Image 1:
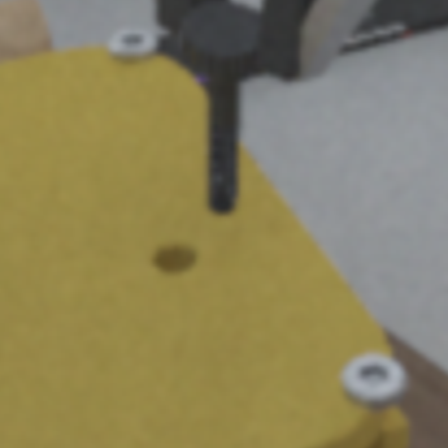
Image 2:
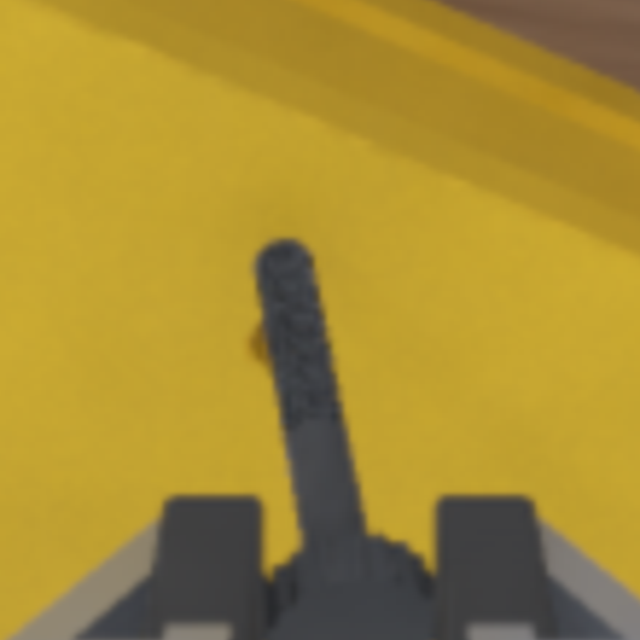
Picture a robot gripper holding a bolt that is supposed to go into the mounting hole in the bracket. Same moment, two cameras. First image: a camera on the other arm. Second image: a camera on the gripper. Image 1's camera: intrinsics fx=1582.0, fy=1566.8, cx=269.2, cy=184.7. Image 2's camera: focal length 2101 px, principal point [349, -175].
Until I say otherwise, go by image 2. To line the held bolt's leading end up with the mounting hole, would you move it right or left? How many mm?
right, 0.7 mm
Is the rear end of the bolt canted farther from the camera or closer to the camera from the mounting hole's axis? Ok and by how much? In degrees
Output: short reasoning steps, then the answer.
Tip at [282, 259]
20 mm back along its center line: [328, 502]
If it were straight, that would be at [272, 475]
The difference has a component of 30.0 px farther from the camera
At about 13.72 px/mm, that's 30.0 / 13.72 = 2.2 mm
Its rear end leans asin(2.2 / 20) = 6° that way, so its tip points closer to the camera
Answer: farther, 6°
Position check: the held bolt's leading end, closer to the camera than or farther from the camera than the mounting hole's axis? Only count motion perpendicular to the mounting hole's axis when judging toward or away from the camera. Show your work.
Image 2: tip at [282, 259], mounting hole at [289, 348]
Image 1: tip at [222, 204], mounting hole at [174, 257]
Let g be the gap along the axis, d the offset away from image 2's camera, and s the offset to the right in image 2
s ≈ -0.7 mm
In image 2 it looks -5.5 mm out along the axis: 0.63 g + 0.78 d = -5.5
In image 1 it looks 6.1 mm out along the axis: 0.78 g - 0.42 d - 0.46 s = 6.1
Solving: g = 2.5 mm, d = -9.1 mm
Answer: closer
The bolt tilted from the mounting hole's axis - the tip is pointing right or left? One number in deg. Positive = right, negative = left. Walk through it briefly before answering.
Tip at [282, 259]
20 mm back along its center line: [328, 502]
If it were straight, that would be at [272, 475]
The difference has a component of 57.4 px right
At about 17.67 px/mm, that's 57.4 / 17.67 = 3.2 mm
Its rear end leans asin(3.2 / 20) = 9° that way, so its tip points left
Answer: -9
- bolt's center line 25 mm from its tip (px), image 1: [225, 55]
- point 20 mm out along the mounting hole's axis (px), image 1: [165, 119]
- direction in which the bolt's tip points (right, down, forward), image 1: [-0.04, 0.68, 0.74]
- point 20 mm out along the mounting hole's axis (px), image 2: [280, 566]
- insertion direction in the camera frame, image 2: [0.00, -0.42, 0.91]
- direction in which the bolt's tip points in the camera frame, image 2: [-0.16, -0.52, 0.84]
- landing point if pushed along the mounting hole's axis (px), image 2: [283, 237]
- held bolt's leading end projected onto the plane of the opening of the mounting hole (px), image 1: [222, 220]
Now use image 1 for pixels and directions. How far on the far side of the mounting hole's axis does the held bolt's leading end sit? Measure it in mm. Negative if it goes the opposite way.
6.8
